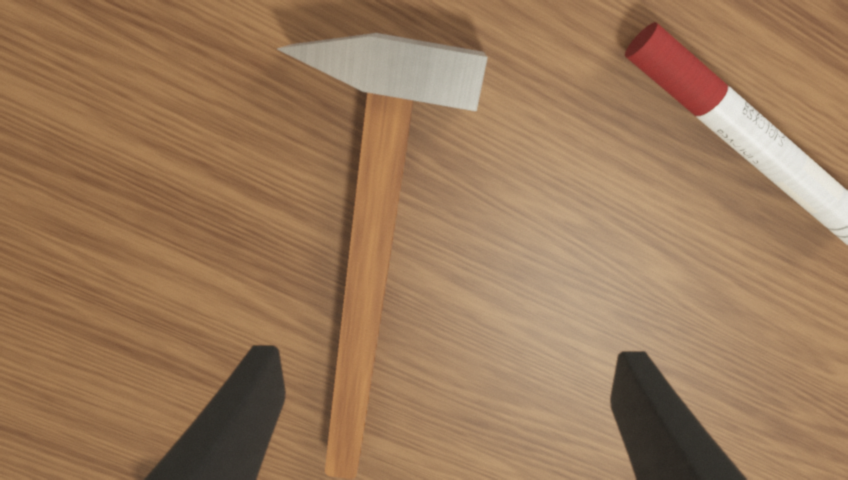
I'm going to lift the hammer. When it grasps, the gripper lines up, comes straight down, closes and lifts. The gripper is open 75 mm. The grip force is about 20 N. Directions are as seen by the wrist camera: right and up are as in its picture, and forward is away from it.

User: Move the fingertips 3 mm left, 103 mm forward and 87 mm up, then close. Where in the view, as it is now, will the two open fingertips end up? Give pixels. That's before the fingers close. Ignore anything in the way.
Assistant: [342, 106] and [518, 105]

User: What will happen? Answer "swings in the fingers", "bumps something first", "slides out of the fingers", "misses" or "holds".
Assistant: holds

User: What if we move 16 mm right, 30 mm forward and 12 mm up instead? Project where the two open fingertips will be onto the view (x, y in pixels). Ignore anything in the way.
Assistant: [366, 302] and [632, 306]
